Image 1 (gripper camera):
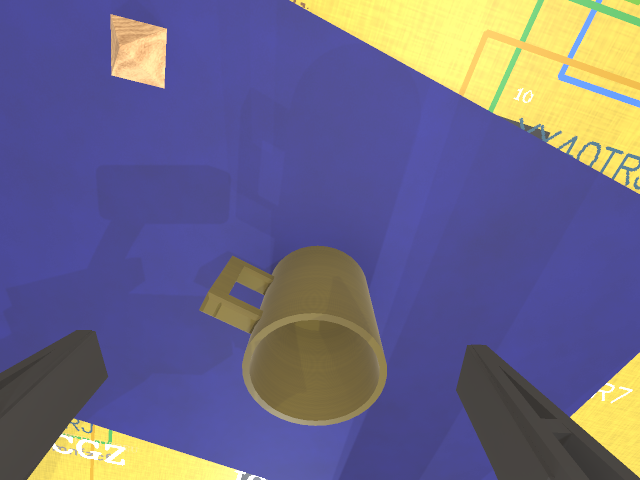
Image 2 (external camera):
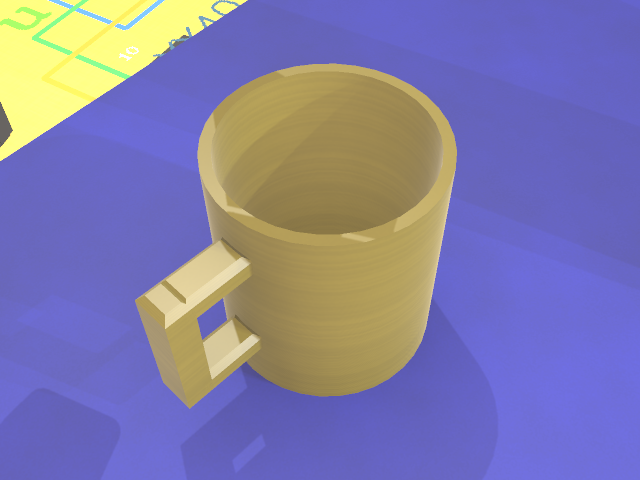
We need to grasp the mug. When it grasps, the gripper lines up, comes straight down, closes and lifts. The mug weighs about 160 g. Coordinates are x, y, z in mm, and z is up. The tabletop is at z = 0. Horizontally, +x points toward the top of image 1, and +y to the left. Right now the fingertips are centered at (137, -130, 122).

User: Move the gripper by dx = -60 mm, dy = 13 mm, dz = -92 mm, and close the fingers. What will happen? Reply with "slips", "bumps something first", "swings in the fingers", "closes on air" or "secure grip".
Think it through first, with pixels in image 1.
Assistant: Open fingertips: (205, 326) and (364, 332)
Their height above the table: 30 mm
Way in: a finger hits the mug at (378, 380).
Answer: bumps something first

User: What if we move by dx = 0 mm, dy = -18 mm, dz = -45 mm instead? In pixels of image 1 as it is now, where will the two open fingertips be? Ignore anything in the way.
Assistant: (218, 277) and (460, 285)

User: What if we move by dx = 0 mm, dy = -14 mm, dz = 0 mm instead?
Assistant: (154, 354) and (513, 368)

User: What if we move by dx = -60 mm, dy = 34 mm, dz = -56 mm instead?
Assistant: (138, 369) and (331, 376)

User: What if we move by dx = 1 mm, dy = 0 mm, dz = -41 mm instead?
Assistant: (169, 279) and (420, 288)
